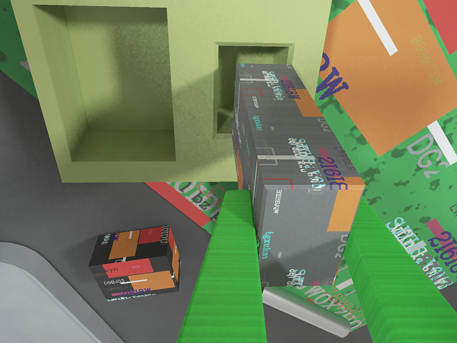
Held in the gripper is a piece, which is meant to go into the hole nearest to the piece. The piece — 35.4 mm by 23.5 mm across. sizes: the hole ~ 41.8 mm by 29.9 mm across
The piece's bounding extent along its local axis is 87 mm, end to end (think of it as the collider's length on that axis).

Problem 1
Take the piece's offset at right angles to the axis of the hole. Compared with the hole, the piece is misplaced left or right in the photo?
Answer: Right

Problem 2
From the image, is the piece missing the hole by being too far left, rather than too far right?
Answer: No

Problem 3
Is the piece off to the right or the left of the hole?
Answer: It's off to the right.

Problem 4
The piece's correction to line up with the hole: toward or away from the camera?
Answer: Toward

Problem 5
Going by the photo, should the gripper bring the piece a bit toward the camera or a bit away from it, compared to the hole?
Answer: A bit toward the camera, 3.8 mm.

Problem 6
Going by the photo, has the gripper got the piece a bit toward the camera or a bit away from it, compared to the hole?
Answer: A bit away from the camera, 3.8 mm.
